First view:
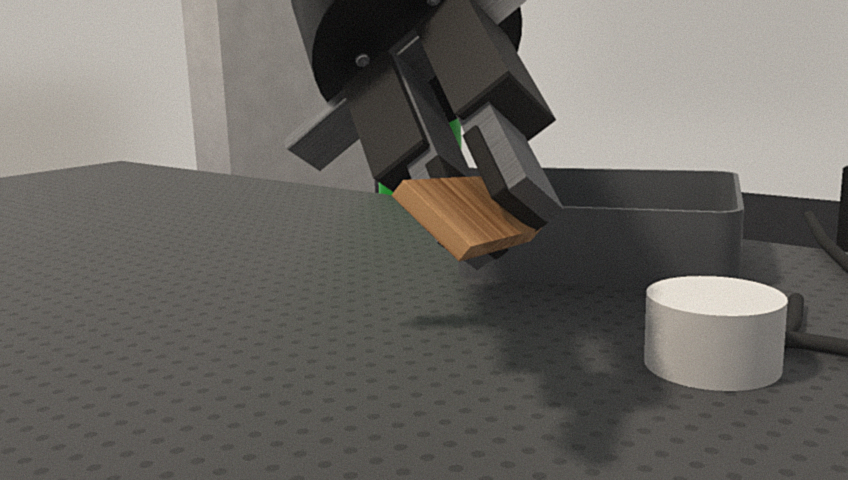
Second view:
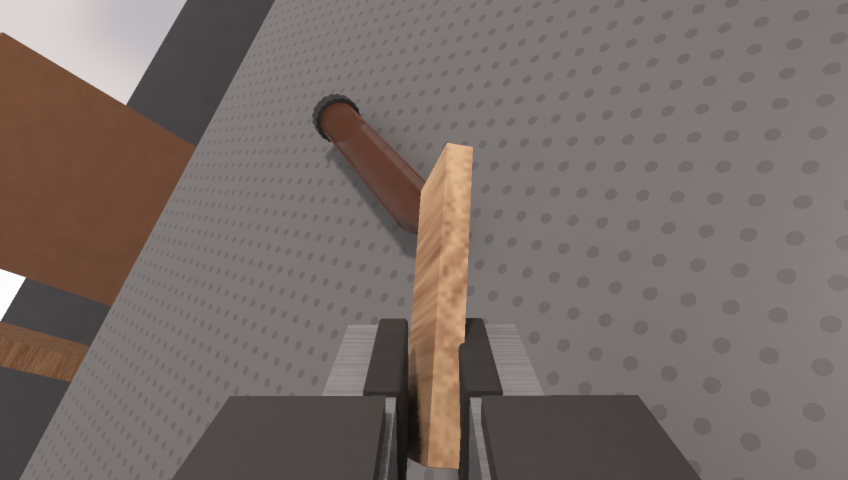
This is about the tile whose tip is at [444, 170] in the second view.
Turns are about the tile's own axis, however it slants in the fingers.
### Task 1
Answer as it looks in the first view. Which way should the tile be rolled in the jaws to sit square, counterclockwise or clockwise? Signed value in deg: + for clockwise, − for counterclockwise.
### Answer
12.8

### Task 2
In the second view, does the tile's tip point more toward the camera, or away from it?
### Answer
Away
